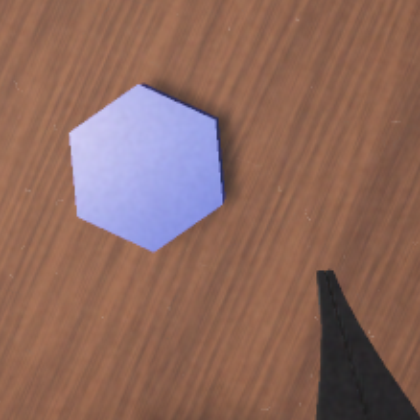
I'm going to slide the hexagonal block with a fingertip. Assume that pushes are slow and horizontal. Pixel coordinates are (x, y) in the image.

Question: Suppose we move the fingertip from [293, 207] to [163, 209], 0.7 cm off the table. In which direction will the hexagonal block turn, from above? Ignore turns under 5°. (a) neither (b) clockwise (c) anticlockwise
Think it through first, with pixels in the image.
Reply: In the image, it goes mostly left.
The center of mass is at [149, 166].
The push's line passes below the center of mass.
Pushing left, below the center of mass, turns it clockwise.
Answer: b
